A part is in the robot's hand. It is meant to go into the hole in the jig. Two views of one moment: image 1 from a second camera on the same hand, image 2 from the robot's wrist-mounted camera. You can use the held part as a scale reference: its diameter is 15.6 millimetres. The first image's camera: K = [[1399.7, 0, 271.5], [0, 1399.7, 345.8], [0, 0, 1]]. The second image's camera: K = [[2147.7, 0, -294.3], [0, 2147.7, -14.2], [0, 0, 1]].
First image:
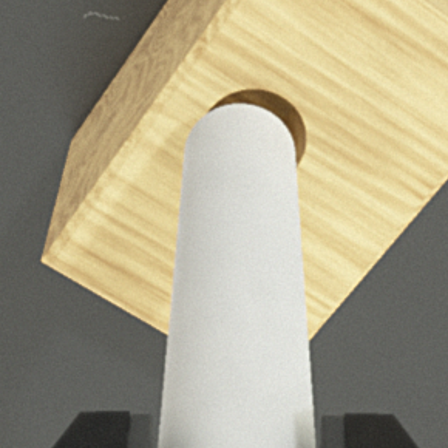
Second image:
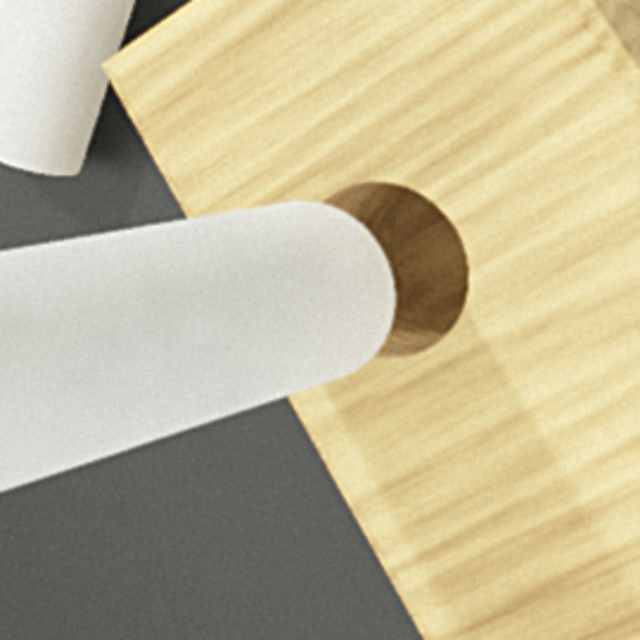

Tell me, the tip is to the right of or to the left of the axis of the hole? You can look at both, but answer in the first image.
left

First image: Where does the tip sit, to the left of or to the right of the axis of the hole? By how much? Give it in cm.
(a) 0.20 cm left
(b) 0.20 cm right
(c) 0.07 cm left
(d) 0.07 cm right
a

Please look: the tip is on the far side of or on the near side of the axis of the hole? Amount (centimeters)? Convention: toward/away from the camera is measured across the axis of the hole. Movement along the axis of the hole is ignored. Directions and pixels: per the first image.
near side, 0.20 cm
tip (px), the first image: (239, 155)
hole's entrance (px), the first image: (253, 139)
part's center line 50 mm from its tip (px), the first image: (237, 345)
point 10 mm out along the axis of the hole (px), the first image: (253, 168)
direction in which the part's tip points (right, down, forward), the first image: [-0.02, -0.54, 0.84]
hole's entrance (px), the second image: (381, 269)
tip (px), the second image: (307, 290)
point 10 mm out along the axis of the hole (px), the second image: (336, 280)
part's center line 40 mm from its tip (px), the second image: (78, 348)
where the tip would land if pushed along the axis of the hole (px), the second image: (353, 279)
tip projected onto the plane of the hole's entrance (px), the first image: (239, 126)
